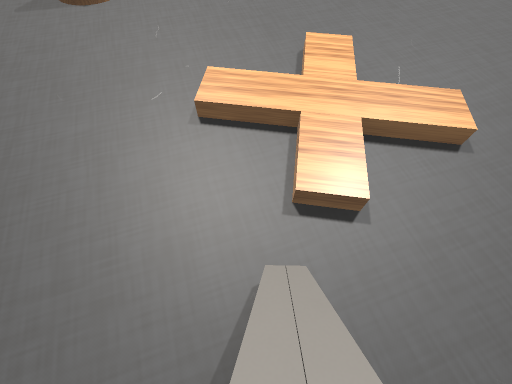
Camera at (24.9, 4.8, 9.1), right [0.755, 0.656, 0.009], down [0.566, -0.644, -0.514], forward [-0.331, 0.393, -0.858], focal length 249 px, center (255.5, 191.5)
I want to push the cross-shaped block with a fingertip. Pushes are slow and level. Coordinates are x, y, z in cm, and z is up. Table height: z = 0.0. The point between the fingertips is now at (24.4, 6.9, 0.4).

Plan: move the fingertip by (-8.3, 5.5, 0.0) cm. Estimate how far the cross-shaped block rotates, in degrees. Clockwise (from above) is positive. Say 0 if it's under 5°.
15

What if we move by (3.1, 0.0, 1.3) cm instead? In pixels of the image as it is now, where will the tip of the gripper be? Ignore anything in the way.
(385, 346)
